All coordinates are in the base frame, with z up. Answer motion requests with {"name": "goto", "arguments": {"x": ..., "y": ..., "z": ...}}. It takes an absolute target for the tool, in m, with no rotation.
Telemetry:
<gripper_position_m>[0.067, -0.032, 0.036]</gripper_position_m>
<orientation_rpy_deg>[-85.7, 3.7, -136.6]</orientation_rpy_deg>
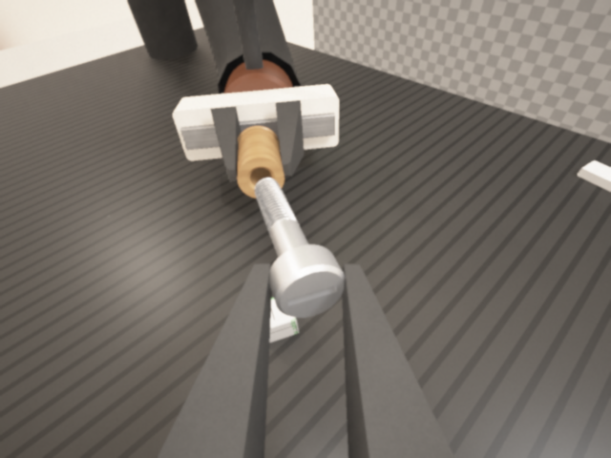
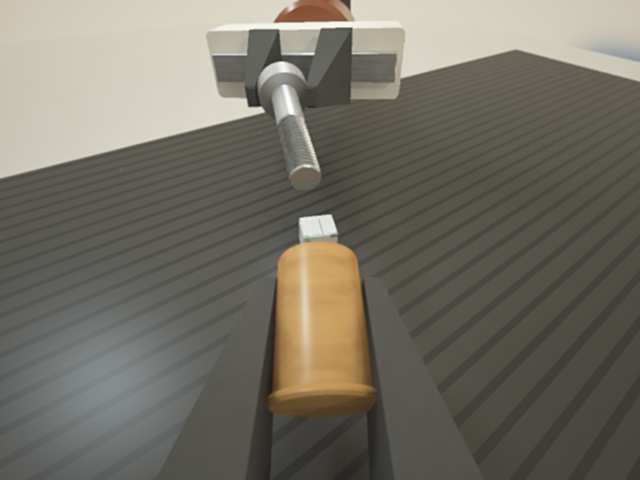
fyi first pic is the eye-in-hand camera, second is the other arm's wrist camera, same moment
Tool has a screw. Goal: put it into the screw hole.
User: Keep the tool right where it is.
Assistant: {"name": "goto", "arguments": {"x": 0.067, "y": -0.032, "z": 0.036}}
